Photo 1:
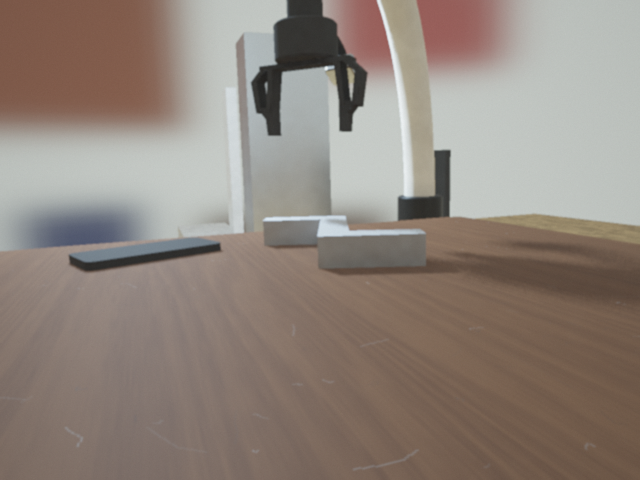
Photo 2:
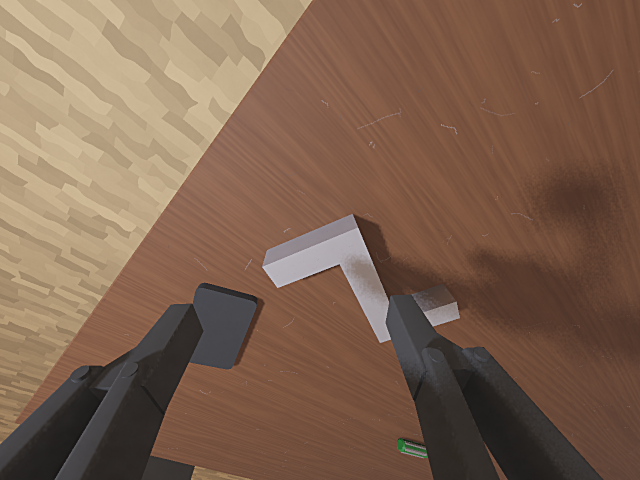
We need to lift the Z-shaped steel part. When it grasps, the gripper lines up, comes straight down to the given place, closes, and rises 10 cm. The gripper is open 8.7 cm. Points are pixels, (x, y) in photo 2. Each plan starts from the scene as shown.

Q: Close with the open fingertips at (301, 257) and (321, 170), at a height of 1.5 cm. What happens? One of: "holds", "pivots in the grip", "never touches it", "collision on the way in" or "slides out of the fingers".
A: collision on the way in

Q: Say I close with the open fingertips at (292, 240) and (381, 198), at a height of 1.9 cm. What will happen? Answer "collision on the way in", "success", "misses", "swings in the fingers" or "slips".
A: collision on the way in
